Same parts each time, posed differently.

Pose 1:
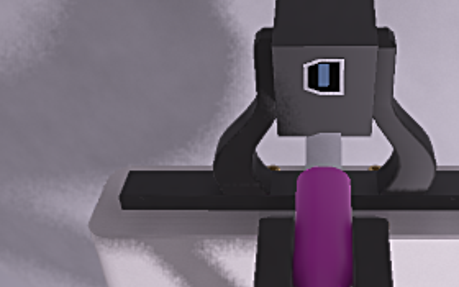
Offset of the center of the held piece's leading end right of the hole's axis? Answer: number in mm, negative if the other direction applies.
0.0
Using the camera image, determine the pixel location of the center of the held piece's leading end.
[323, 146]

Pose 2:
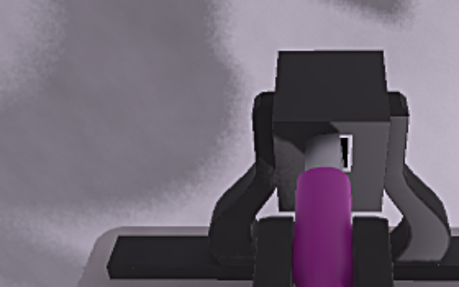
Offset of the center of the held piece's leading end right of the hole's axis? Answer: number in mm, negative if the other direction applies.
-1.1
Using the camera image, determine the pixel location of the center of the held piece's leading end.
[324, 148]

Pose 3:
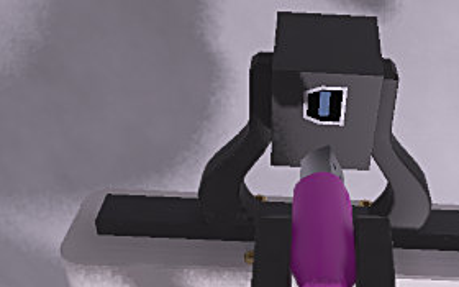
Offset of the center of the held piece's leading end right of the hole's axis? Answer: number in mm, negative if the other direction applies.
-0.8
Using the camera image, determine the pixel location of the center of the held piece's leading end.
[321, 164]

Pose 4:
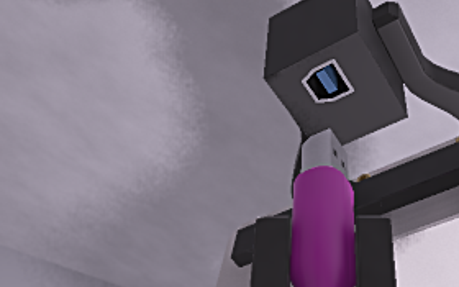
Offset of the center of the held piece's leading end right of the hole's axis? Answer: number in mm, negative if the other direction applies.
-0.8
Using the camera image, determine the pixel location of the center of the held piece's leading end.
[323, 146]

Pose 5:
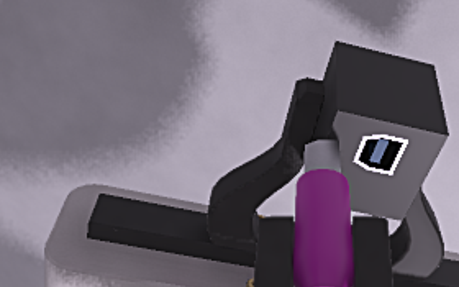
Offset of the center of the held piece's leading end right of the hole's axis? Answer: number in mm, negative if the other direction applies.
-12.3
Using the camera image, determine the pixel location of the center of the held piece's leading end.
[321, 154]
